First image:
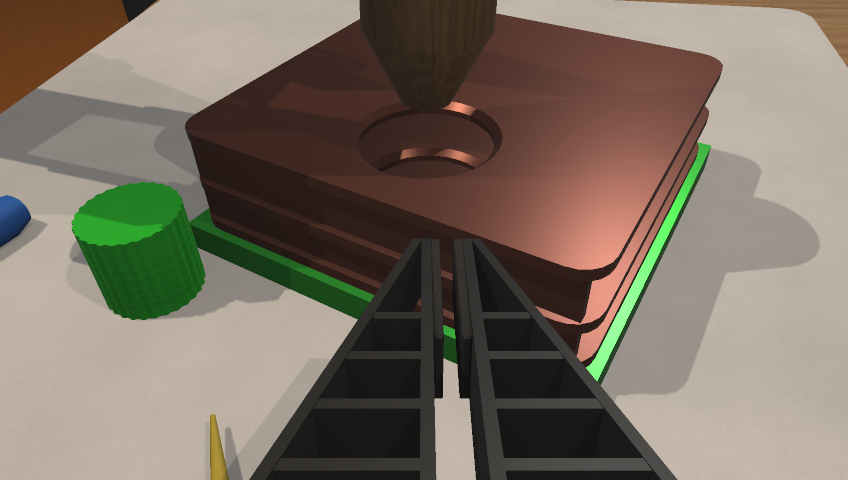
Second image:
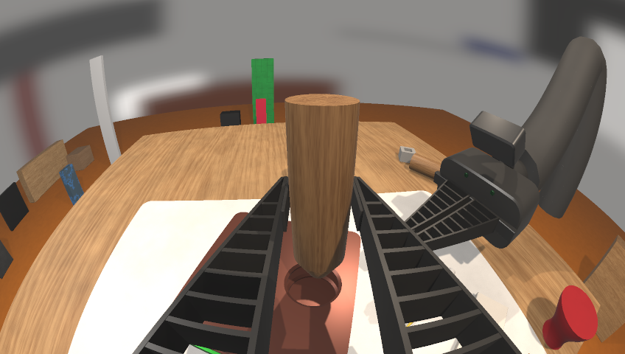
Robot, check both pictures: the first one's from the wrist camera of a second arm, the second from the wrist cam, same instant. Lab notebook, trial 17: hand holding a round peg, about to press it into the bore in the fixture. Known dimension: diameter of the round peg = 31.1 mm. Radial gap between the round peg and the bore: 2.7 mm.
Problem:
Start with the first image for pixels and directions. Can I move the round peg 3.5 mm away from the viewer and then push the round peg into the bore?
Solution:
No. Tilt the round peg's rear end 2 deg to the left, pivoting on its tip. Then make that move, and slide it straight in.
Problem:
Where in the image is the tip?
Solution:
(425, 98)
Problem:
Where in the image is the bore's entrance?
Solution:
(426, 135)
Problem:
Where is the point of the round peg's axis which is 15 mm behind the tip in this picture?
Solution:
(427, 40)
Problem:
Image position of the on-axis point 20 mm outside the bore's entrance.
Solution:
(424, 64)
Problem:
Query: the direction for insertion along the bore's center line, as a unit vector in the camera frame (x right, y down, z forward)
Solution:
[0.02, 0.77, 0.64]
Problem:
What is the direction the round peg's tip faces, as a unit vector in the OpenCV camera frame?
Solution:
[-0.02, 0.78, 0.62]
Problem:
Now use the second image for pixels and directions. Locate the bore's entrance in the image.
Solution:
(313, 282)
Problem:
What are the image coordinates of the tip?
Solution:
(318, 270)
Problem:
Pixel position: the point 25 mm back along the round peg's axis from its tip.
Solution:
(319, 244)
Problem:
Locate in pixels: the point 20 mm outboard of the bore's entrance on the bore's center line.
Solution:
(314, 265)
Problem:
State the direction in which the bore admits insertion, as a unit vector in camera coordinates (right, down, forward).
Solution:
[-0.04, 0.86, 0.50]
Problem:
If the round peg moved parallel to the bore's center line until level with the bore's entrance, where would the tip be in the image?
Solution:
(317, 281)
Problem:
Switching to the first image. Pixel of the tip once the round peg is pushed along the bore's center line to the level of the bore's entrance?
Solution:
(426, 142)
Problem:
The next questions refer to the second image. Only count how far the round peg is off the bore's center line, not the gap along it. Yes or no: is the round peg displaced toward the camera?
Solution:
No
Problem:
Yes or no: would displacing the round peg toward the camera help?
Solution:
Yes
